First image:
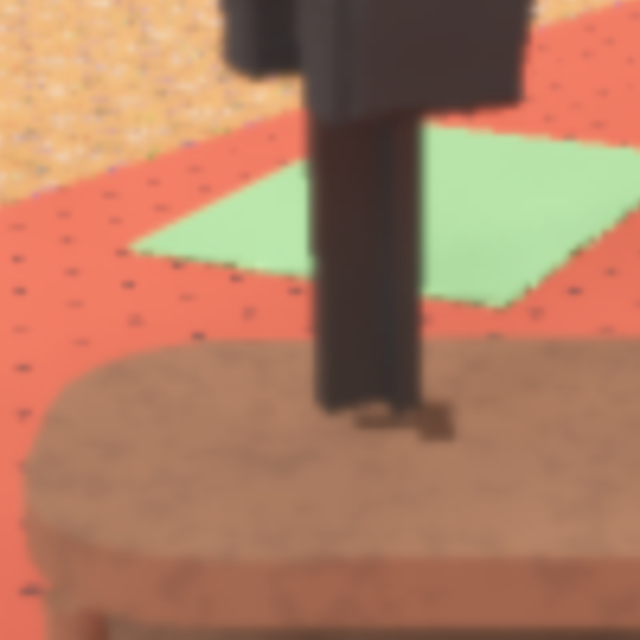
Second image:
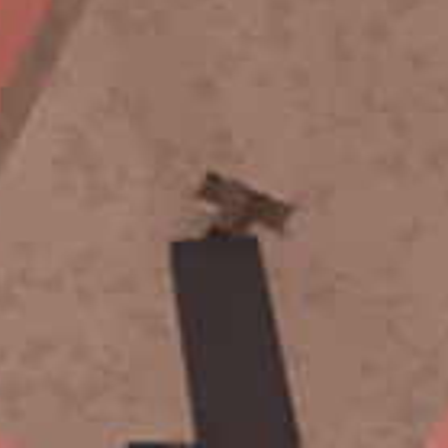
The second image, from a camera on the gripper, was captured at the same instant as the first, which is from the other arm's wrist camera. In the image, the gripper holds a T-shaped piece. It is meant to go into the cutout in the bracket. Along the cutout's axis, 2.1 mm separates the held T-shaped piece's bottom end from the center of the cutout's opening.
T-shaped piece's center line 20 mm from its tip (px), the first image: [358, 188]
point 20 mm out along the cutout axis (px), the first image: [404, 197]
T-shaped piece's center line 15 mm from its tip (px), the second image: [233, 395]
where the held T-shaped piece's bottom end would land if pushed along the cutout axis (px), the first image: [362, 420]
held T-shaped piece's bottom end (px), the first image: [362, 397]
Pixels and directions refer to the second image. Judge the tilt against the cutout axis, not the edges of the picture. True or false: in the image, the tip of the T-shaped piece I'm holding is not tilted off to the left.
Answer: False
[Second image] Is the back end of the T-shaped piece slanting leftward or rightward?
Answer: It slants rightward.
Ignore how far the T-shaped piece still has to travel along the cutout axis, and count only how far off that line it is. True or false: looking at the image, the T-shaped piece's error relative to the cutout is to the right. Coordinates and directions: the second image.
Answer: False
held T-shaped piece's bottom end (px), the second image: [212, 272]
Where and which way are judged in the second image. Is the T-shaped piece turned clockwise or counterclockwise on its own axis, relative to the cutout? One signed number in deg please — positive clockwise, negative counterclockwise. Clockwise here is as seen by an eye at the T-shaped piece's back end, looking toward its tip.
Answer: -25.0
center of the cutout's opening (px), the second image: [231, 227]
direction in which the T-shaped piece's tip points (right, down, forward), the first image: [0.01, 0.77, 0.64]
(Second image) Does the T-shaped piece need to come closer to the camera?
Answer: Yes.
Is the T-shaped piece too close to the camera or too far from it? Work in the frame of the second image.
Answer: Too far
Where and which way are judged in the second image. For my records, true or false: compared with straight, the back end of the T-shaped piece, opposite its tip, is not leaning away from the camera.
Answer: False
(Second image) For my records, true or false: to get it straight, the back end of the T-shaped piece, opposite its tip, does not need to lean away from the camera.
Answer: True
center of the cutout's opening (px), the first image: [404, 420]
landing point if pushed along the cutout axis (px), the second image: [213, 258]
